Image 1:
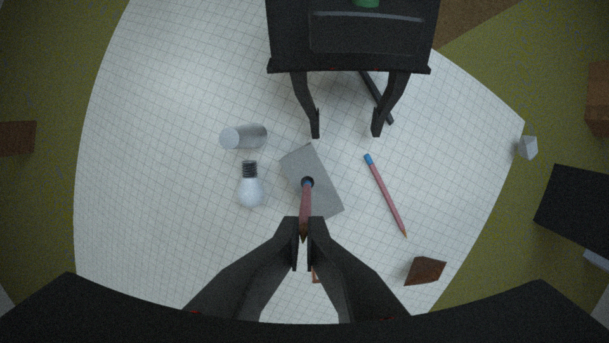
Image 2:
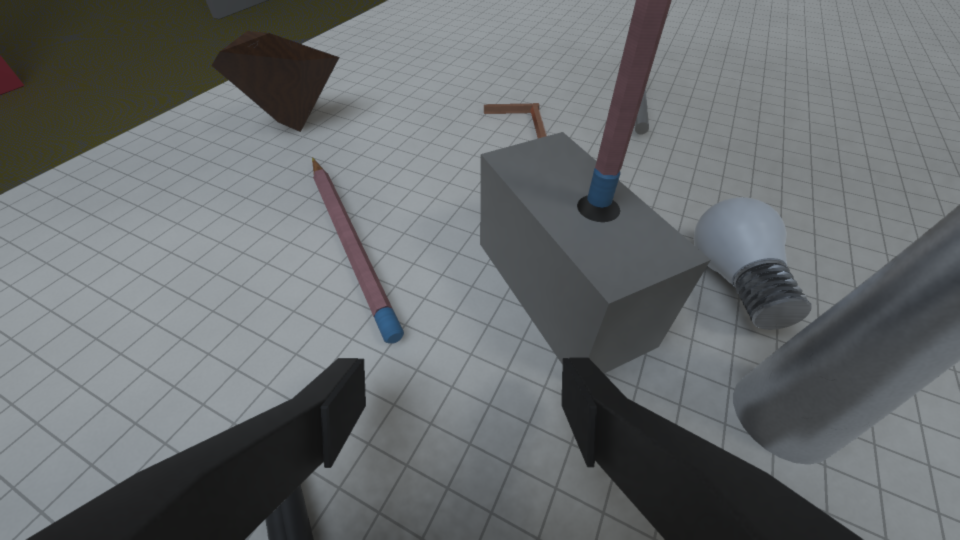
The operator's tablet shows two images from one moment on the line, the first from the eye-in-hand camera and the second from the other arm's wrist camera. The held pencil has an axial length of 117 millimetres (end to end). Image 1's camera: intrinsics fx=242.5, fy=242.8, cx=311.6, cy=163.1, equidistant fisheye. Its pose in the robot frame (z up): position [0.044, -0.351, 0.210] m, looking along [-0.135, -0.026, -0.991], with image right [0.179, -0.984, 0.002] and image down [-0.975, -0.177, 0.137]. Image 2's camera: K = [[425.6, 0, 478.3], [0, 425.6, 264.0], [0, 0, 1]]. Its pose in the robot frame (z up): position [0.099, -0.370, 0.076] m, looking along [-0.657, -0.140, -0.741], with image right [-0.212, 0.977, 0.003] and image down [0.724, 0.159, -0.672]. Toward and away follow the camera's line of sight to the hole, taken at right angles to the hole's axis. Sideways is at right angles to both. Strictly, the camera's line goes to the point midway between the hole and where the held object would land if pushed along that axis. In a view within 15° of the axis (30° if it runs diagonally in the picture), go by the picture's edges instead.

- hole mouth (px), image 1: (307, 182)
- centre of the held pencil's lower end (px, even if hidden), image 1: (307, 184)
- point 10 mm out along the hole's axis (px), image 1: (307, 185)
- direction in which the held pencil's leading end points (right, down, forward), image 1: [0.00, -0.14, 0.99]
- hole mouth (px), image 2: (598, 207)
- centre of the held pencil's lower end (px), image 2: (598, 202)
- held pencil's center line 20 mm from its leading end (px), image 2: (615, 141)
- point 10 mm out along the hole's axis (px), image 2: (606, 179)
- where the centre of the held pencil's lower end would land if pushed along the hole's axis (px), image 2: (597, 205)
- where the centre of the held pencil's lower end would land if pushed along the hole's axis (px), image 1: (307, 183)
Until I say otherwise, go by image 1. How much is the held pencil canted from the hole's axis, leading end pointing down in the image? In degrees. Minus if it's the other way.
0
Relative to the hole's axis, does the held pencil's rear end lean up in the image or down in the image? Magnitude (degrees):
0°
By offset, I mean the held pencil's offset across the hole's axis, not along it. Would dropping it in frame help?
No
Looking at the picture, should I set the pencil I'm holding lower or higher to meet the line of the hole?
higher
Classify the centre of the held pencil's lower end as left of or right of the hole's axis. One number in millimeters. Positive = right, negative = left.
0.0
